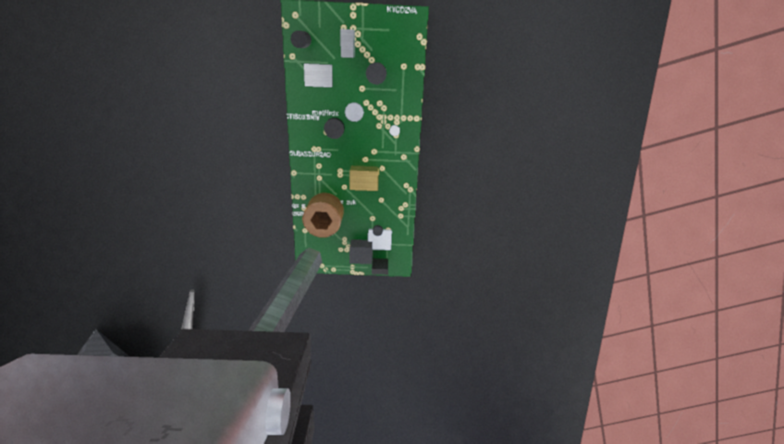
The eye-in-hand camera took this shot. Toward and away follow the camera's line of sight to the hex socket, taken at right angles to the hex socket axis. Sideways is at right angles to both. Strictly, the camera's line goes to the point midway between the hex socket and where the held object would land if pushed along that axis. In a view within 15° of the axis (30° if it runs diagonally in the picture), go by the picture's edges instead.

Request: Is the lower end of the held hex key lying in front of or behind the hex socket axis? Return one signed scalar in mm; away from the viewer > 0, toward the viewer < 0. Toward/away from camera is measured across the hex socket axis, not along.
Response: 5.8

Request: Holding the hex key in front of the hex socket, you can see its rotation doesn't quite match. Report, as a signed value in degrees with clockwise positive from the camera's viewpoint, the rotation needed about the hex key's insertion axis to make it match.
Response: -18 degrees

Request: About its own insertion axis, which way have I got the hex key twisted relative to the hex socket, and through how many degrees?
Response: Clockwise, through 18 degrees.

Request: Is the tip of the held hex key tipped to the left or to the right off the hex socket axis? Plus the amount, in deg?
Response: Right, 6 deg

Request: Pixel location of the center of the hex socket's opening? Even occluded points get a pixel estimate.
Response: [321, 220]

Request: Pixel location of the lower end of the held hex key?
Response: [311, 257]

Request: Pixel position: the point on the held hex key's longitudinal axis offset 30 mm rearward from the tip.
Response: [276, 314]

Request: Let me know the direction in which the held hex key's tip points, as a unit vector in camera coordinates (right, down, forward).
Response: [0.10, -0.39, 0.92]

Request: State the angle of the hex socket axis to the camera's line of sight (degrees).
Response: 25 deg

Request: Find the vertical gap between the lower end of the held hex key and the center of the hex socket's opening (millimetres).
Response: 14.8 mm

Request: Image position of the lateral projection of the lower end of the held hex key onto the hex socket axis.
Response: [313, 239]

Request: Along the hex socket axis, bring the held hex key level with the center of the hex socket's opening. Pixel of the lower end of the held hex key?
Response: [319, 236]
